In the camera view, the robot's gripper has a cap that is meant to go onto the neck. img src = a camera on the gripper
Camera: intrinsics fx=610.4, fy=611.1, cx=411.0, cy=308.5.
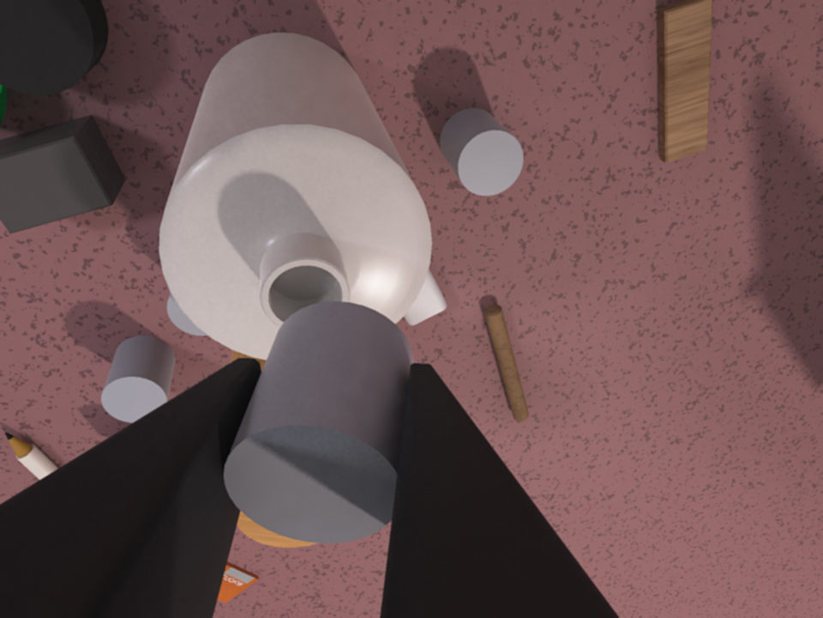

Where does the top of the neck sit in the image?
[305, 297]

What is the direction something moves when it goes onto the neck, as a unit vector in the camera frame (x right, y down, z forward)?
[-0.19, -0.55, 0.81]

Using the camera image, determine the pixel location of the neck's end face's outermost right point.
[350, 291]

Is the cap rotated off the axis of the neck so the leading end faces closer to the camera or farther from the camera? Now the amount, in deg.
0°

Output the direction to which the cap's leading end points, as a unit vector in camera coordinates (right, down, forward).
[0.06, -0.57, 0.82]

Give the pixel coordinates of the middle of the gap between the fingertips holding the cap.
[336, 384]

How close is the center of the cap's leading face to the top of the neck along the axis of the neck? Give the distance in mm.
20 mm

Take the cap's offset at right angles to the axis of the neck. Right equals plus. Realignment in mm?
-5 mm

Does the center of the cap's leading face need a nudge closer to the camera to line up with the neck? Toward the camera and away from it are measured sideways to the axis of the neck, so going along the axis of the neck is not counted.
No

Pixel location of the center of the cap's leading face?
[343, 358]

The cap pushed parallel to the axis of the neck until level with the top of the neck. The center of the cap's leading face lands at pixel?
[331, 286]

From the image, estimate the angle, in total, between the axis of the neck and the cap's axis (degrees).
14
